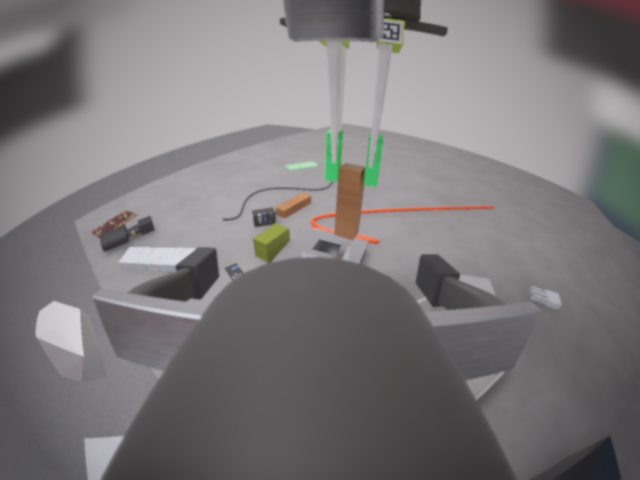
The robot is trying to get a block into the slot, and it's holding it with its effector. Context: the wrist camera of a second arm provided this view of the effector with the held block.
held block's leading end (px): (346, 234)
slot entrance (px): (326, 247)
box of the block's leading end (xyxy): [334, 228, 357, 240]
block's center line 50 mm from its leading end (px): (351, 182)
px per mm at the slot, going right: 1.1
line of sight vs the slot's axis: 53.7 degrees
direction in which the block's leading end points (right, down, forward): [-0.03, 0.82, 0.57]
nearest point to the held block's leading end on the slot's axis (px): (327, 236)
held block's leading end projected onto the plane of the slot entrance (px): (345, 244)
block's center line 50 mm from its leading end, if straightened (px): (351, 182)
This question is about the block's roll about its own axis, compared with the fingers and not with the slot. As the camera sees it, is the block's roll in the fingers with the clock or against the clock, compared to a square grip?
with the clock
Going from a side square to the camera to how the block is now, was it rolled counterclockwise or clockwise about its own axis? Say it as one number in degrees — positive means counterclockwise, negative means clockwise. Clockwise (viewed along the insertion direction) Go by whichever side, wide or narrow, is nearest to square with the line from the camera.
-19.8
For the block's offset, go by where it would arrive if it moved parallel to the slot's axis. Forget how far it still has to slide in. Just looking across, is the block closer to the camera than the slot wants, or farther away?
farther away
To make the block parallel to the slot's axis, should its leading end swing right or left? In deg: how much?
0.0 degrees
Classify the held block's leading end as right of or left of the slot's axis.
right
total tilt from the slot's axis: 0.0 degrees
